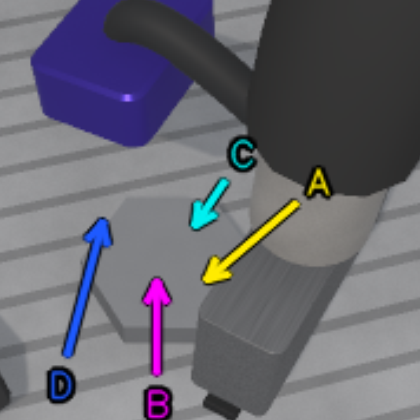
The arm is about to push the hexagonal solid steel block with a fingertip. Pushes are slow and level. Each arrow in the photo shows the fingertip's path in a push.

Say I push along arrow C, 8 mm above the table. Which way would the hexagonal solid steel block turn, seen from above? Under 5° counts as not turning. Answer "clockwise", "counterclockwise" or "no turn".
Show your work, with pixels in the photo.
The push goes from (224, 182) to (195, 225).
In the photo, it goes mostly down.
The center of mass is at (169, 268).
The push's line passes through the center of mass.
Pushing down, through the center of mass, slides it with almost no turn.
Answer: no turn
